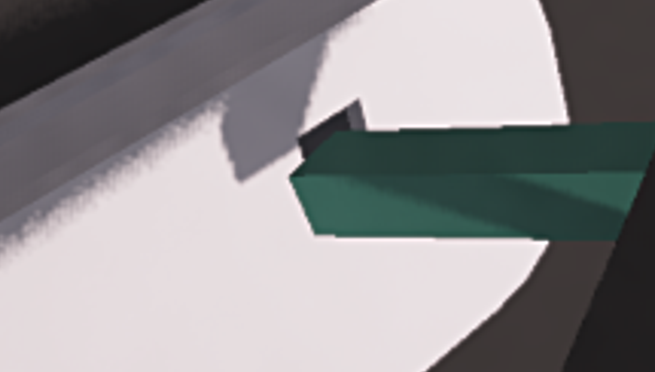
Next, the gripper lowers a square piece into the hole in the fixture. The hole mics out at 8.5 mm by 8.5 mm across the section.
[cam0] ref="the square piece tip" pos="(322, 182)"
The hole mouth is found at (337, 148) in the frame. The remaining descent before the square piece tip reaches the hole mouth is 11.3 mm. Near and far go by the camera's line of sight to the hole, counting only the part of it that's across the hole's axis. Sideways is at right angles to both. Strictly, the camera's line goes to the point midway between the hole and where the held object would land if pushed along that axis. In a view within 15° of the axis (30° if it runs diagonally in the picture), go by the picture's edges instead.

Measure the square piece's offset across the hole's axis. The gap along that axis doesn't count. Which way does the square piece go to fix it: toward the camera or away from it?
Away from the camera, 9.0 mm.

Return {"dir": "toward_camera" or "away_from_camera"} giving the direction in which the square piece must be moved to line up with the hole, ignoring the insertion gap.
{"dir": "away_from_camera"}

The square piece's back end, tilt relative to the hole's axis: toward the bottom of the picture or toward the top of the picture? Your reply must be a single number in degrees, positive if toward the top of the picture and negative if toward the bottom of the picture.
16

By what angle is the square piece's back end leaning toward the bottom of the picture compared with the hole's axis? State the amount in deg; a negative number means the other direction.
-16

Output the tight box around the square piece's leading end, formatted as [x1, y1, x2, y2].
[288, 136, 355, 230]

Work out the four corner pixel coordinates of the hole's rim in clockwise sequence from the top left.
(296, 137), (359, 97), (375, 159), (313, 201)

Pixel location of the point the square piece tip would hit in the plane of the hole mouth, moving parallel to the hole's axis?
(262, 153)

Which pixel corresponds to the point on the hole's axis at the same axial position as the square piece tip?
(397, 176)

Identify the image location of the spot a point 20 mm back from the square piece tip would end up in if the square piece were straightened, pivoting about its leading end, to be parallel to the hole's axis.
(444, 240)
